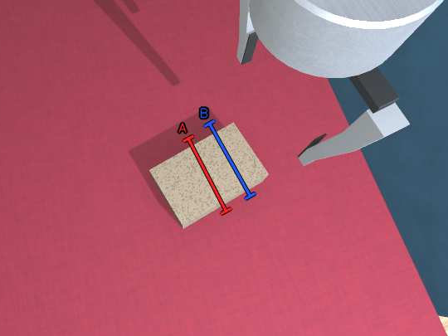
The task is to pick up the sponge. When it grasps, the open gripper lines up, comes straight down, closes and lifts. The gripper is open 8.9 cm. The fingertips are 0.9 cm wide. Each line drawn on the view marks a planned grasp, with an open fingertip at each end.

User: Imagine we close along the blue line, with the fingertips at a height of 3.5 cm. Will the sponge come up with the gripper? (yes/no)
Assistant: no
